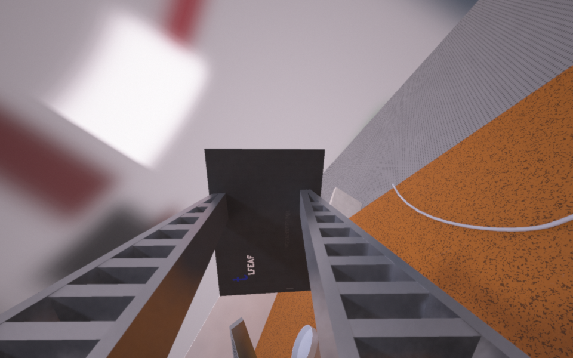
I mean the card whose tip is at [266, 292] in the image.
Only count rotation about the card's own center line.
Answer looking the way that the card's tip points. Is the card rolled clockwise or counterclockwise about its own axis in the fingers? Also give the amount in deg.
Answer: 5 degrees counterclockwise
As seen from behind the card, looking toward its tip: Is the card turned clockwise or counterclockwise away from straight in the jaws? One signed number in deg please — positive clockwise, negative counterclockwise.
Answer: -5
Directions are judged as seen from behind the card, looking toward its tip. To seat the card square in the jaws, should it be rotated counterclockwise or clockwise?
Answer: clockwise
